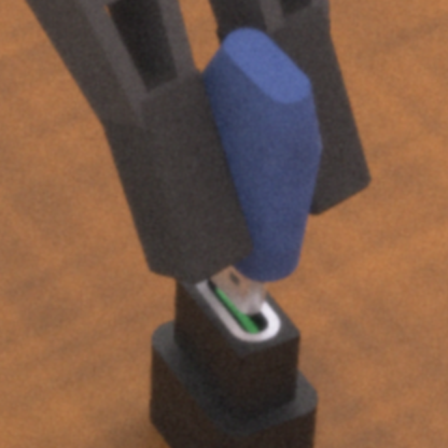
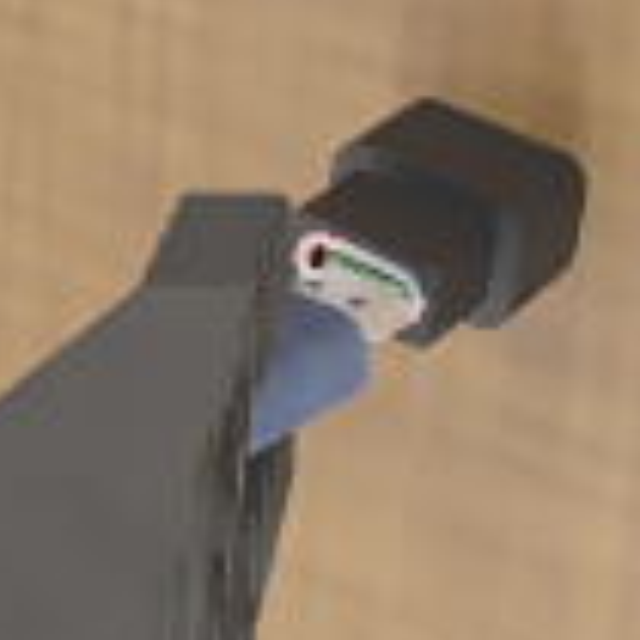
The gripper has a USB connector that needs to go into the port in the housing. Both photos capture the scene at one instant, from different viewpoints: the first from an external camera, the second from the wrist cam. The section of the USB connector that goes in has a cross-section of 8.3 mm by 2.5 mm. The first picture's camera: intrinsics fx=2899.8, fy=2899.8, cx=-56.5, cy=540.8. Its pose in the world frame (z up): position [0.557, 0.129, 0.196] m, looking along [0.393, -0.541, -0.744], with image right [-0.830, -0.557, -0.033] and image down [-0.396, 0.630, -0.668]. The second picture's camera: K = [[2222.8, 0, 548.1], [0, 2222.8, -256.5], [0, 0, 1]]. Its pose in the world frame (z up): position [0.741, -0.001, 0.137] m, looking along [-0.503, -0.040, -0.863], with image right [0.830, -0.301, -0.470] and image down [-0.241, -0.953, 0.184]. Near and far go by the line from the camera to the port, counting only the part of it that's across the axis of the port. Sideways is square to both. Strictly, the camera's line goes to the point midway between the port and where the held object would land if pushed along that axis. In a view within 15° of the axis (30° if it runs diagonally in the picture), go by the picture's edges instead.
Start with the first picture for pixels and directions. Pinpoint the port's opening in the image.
(237, 303)
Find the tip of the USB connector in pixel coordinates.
(229, 283)
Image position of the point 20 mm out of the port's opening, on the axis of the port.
(247, 129)
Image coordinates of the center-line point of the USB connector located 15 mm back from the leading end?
(249, 169)
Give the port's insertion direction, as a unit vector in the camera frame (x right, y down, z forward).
[0.03, 0.67, 0.74]
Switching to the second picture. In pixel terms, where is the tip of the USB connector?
(367, 293)
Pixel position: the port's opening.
(358, 279)
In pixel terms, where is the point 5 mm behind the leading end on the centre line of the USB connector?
(318, 319)
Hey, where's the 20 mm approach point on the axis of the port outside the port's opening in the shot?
(180, 408)
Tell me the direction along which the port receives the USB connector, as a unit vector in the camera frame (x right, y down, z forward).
[0.47, -0.18, 0.86]
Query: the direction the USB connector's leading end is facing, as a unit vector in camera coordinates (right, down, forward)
[0.59, -0.15, 0.80]
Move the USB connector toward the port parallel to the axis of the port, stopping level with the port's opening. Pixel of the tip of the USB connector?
(377, 287)
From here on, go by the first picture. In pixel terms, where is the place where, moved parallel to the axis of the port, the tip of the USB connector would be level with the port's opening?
(228, 293)
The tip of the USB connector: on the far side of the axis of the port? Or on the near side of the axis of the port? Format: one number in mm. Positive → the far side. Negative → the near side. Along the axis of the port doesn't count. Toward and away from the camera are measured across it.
1.2
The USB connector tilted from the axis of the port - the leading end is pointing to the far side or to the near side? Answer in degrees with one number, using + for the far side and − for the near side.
6.9
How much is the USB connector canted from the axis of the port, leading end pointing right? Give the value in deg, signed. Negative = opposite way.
-4.3
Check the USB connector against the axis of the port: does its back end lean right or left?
right
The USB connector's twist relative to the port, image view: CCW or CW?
CCW
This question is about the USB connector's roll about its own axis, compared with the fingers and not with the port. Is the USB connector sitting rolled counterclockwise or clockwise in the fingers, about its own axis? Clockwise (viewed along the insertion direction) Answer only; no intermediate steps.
clockwise
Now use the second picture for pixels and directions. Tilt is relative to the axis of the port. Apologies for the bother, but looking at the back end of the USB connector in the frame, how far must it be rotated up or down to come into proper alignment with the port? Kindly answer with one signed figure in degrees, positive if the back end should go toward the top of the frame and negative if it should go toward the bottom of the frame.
-6.3°
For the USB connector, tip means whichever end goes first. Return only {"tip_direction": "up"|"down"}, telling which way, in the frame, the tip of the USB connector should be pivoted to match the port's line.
{"tip_direction": "up"}
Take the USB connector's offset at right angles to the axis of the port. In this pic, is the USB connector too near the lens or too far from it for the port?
Too near
